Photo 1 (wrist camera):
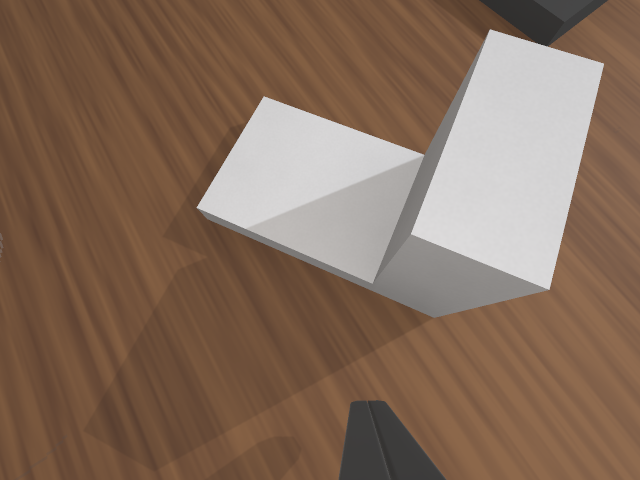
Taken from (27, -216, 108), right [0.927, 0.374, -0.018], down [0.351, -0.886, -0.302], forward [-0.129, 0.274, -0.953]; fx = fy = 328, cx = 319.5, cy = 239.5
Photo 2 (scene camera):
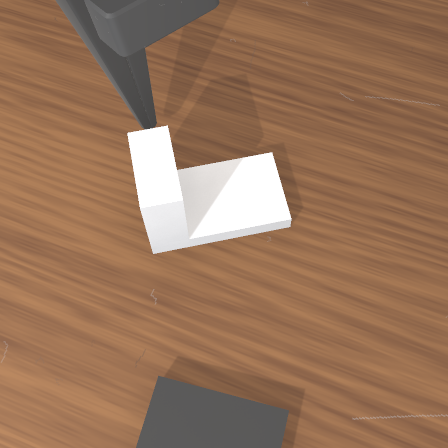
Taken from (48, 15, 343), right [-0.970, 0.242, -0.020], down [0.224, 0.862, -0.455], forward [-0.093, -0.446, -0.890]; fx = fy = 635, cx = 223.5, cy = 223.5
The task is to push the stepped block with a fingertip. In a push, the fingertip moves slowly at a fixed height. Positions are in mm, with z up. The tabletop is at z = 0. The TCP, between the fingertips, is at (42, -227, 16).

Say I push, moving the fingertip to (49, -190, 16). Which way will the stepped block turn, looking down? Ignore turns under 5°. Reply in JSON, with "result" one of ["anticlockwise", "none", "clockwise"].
{"result": "anticlockwise"}

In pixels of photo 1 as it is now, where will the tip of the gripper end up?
(433, 285)

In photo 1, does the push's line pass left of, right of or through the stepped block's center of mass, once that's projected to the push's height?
Right of it
